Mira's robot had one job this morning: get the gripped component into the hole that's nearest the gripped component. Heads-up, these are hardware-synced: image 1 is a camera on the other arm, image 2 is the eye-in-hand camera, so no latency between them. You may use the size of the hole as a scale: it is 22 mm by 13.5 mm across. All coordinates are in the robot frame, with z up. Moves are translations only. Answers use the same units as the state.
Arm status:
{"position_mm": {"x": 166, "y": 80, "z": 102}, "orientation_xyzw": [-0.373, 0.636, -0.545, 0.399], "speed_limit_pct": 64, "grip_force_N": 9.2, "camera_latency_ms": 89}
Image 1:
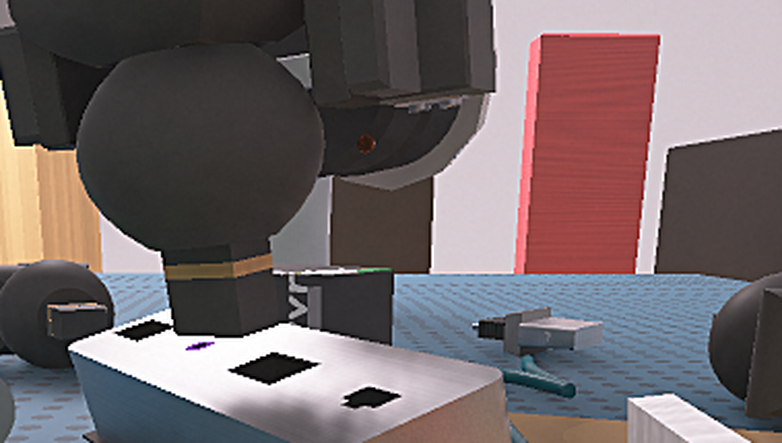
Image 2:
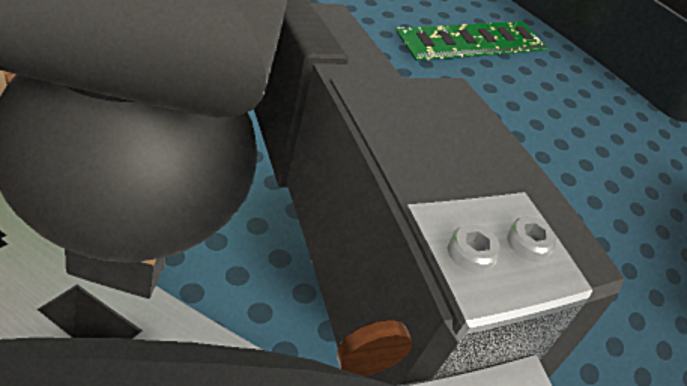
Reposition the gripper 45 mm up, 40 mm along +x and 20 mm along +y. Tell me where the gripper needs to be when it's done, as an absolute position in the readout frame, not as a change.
{"x": 206, "y": 100, "z": 147}
